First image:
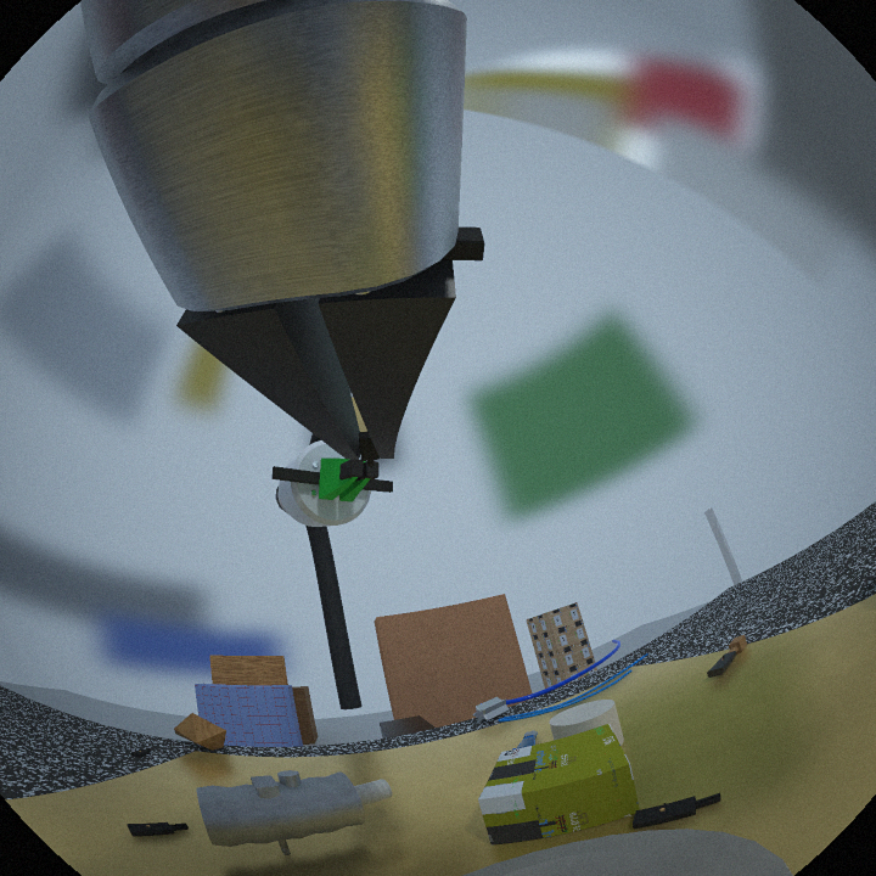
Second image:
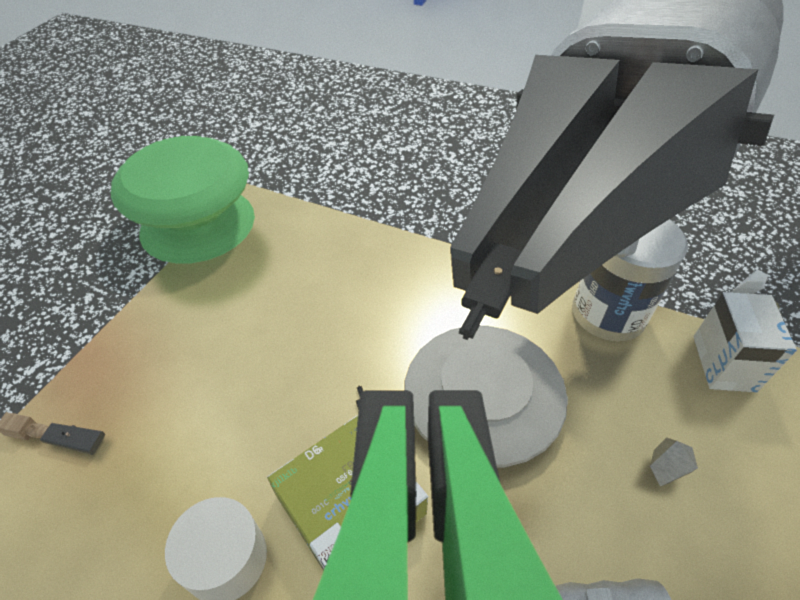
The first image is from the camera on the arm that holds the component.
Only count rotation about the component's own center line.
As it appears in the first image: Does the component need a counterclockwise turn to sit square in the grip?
No

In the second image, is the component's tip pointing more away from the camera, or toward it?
Toward
